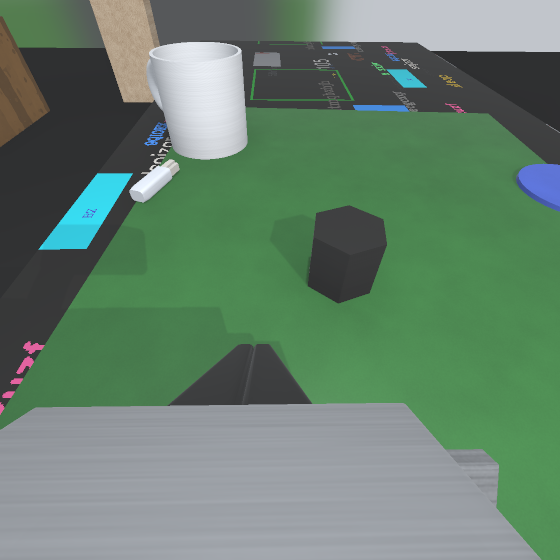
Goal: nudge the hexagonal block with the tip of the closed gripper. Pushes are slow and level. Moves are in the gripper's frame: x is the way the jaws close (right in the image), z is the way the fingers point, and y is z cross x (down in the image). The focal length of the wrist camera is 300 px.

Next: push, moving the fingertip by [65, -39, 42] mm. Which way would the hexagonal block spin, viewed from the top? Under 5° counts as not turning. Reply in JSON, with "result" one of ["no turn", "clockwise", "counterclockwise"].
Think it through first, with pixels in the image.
The push goes from [254, 356] to [363, 271].
In the image, it goes mostly right.
The center of mass is at [343, 254]. Projected to the push's height, it's at [341, 263].
The push's line passes below the center of mass.
Pushing right, below the center of mass, turns it counterclockwise.
Answer: {"result": "counterclockwise"}
